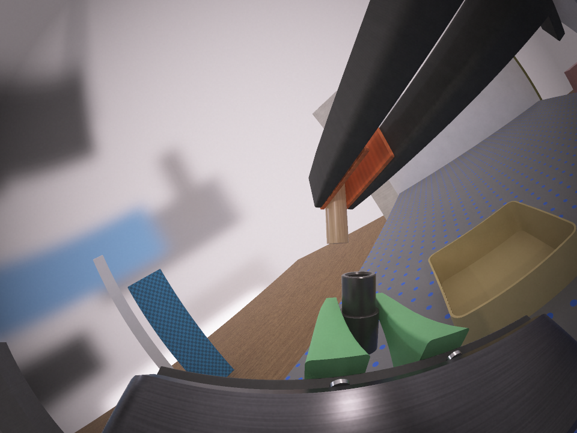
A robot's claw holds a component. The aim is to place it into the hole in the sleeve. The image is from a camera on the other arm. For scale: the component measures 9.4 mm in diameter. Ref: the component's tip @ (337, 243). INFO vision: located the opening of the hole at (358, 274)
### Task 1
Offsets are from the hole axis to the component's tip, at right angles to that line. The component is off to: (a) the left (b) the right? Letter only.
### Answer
a

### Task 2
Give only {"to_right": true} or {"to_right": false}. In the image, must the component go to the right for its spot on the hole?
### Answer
{"to_right": true}

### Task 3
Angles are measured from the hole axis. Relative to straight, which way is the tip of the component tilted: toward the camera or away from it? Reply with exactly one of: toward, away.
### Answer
toward

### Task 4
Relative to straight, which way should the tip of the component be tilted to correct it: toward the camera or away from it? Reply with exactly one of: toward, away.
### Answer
away

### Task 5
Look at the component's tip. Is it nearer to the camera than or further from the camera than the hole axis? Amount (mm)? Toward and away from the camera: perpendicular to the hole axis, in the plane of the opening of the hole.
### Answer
Unclear from this view: probably between 1.0 mm further and 11.0 mm further. A closer look or another angle would help.
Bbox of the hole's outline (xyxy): [346, 272, 370, 276]
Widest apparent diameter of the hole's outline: 23 px
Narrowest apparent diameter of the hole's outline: 4 px
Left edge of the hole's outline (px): (346, 274)
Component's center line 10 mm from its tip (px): (336, 219)
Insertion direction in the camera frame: [0.05, 0.99, -0.09]
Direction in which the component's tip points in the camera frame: [0.02, 0.99, -0.17]
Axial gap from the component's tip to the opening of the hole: 13.1 mm
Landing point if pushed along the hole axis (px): (338, 273)
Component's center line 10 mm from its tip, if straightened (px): (336, 219)
